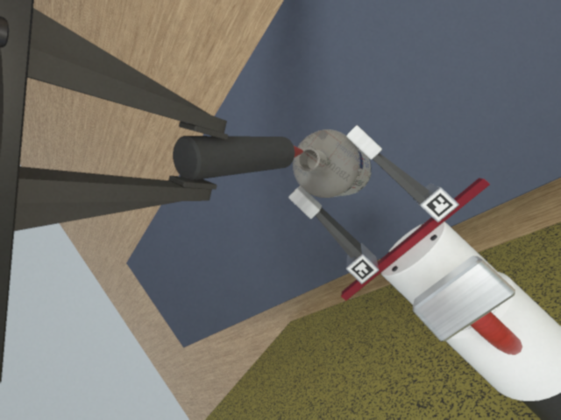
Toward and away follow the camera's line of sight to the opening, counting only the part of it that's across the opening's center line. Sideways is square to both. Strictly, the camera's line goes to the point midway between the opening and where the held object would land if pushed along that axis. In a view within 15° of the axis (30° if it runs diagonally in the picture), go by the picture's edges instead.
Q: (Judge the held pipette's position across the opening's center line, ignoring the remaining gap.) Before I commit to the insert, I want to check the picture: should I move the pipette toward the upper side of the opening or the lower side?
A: Move it toward the lower side in the picture.
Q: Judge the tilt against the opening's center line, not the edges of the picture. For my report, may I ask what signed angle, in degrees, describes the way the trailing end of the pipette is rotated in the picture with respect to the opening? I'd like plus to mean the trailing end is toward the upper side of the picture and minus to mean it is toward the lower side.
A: -11.3°
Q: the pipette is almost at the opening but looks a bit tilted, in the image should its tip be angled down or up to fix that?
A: its tip should be angled down.
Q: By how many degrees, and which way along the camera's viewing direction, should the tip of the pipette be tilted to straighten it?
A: 10.6° away from the camera
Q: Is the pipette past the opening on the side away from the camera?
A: No
